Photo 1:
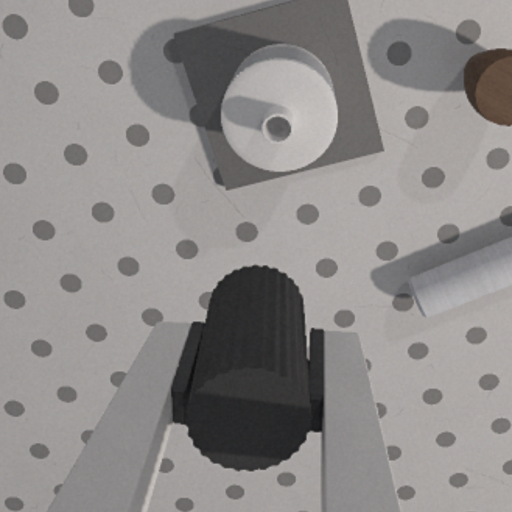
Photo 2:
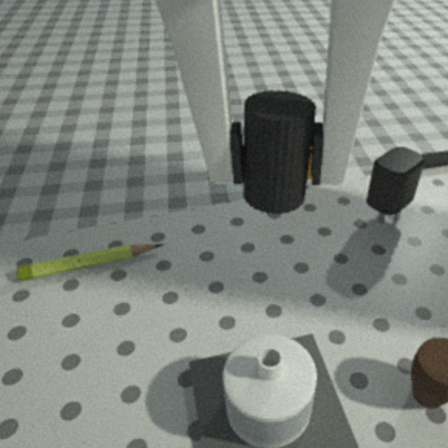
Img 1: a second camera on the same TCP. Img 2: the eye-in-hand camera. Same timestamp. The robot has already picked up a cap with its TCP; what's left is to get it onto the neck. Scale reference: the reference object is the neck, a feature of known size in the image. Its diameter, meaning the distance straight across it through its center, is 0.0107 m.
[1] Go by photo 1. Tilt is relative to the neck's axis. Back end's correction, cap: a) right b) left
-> b
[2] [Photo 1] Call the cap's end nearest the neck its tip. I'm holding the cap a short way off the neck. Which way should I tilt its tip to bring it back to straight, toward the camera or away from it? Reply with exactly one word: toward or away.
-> toward
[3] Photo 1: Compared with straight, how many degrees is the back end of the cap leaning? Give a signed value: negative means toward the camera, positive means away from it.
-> -2.4°
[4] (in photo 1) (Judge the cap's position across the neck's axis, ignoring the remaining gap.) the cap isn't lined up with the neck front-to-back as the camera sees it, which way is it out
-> back, away from the camera
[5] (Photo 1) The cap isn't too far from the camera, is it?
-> Yes, it is.
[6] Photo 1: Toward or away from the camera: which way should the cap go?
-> Toward the camera
